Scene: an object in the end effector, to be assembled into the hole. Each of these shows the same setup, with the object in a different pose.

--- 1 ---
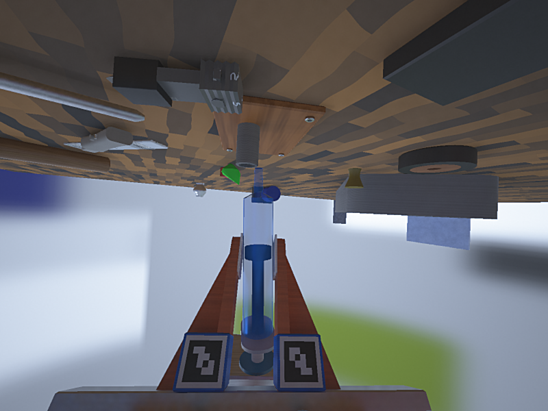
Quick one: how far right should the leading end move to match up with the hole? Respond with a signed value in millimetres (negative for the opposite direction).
-6.4
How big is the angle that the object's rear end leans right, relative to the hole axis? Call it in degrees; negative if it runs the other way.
2.7
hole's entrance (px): [246, 165]

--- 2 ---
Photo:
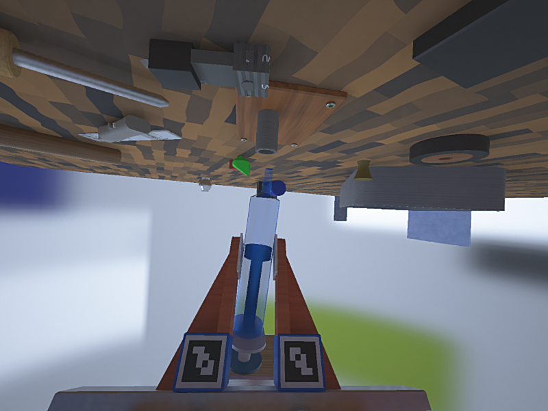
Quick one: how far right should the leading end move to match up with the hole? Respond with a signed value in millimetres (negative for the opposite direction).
-2.0
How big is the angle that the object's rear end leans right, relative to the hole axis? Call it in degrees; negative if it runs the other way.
-4.7
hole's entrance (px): [266, 152]

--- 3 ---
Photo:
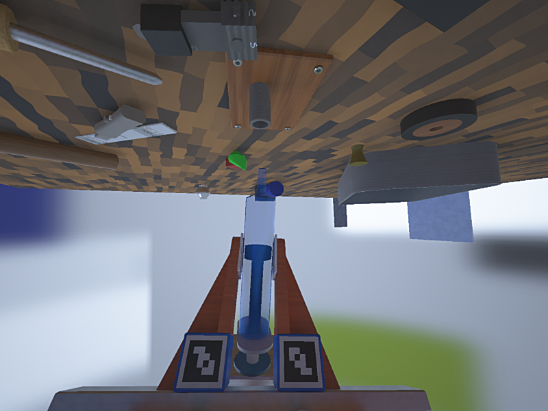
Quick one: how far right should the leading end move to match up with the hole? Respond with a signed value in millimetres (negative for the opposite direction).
-0.6
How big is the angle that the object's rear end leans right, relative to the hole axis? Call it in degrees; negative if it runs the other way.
-4.5
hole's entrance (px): [260, 124]

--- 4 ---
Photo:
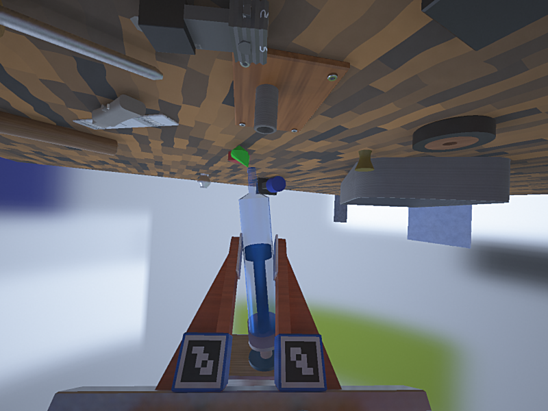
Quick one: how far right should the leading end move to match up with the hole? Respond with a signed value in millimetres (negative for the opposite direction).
6.2
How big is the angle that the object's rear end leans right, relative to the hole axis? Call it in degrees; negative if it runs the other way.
7.5
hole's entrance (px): [265, 130]

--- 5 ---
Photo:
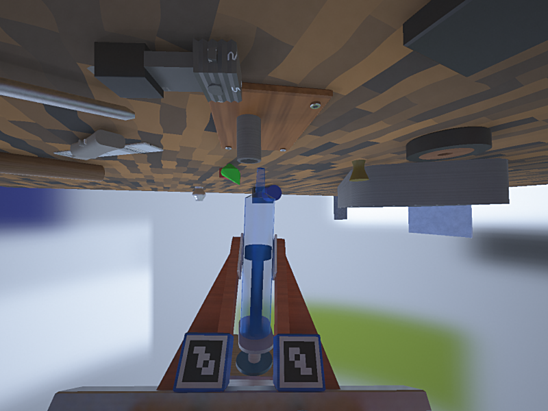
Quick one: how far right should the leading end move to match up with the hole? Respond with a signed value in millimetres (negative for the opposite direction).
-6.1
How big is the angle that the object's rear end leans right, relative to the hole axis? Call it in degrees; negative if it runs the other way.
-2.7
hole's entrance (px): [249, 161]

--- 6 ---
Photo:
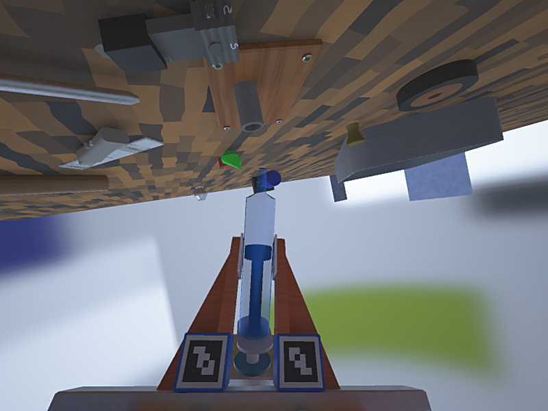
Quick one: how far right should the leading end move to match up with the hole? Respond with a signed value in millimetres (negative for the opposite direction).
-0.8
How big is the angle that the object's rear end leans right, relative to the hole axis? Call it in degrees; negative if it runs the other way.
-14.1
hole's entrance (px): [252, 127]

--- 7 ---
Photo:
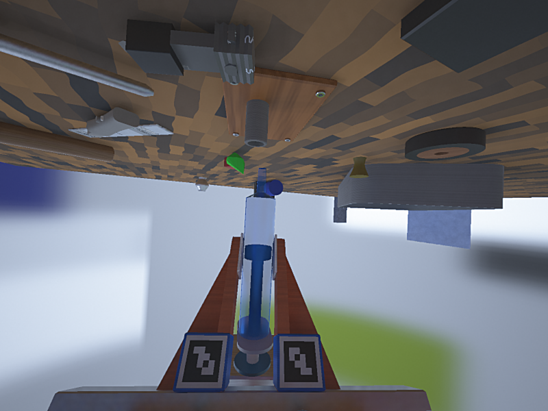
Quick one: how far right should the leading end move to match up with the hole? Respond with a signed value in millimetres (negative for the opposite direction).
-4.3
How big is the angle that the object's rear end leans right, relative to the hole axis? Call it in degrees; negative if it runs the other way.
0.0
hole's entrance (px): [255, 143]

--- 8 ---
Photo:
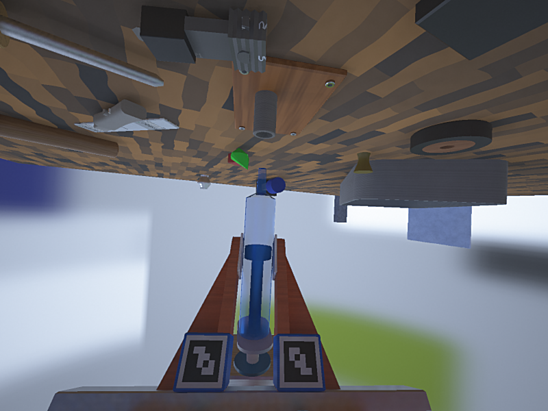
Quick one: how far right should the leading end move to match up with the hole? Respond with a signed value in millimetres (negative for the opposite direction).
0.0
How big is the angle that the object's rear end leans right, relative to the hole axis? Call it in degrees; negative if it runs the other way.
0.0
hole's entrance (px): [264, 135]
